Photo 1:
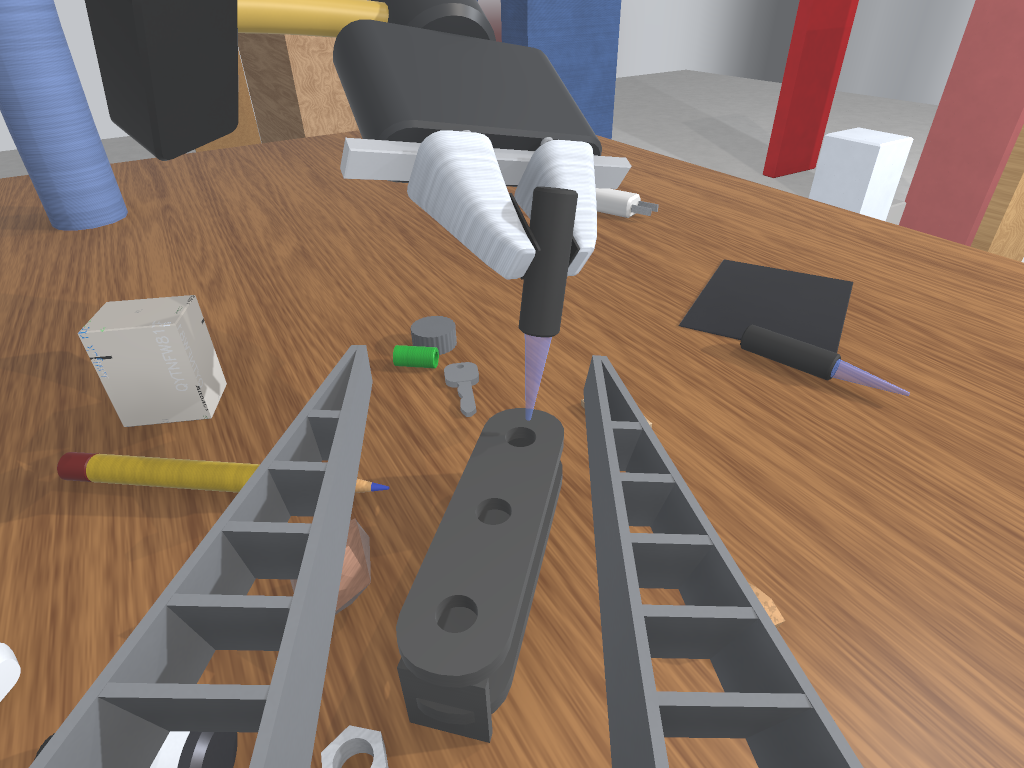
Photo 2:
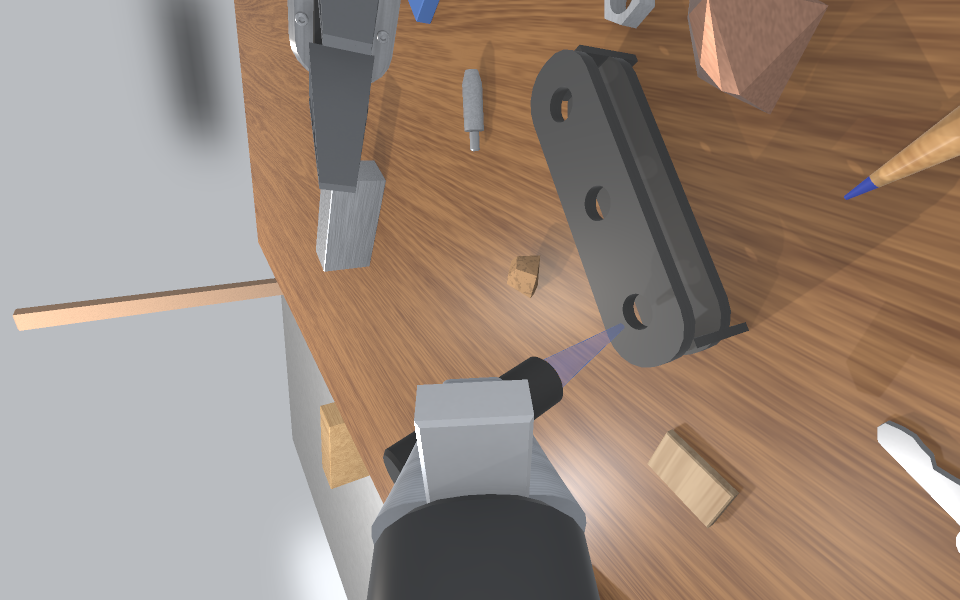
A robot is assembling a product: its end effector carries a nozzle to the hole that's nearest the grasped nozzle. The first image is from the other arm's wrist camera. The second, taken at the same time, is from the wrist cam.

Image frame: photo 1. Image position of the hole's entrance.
(520, 436)
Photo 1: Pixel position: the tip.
(528, 419)
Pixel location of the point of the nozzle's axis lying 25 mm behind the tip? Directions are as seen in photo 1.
(535, 356)
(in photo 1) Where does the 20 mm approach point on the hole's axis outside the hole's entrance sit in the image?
(520, 393)
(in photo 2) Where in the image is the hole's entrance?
(637, 311)
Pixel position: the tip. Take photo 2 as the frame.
(621, 326)
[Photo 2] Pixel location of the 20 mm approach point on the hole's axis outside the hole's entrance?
(592, 322)
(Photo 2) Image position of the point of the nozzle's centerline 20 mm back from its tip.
(580, 354)
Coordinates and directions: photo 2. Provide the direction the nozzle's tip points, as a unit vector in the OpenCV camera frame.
[0.77, -0.40, 0.49]
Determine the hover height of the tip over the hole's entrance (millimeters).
6.4
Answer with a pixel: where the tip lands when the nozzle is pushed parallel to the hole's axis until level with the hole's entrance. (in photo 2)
(635, 322)
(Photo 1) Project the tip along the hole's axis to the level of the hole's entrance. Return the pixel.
(528, 432)
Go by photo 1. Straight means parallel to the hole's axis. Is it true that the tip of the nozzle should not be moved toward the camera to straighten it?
Yes
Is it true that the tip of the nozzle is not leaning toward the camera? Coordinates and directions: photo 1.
No
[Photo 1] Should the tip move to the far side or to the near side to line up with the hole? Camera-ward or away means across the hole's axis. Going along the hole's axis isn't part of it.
near side
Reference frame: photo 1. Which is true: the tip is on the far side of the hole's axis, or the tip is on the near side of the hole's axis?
far side
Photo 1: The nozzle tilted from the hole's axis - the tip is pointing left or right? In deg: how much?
6.8° left
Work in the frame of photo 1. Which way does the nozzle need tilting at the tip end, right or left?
Right
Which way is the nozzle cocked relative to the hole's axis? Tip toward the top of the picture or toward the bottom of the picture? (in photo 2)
up
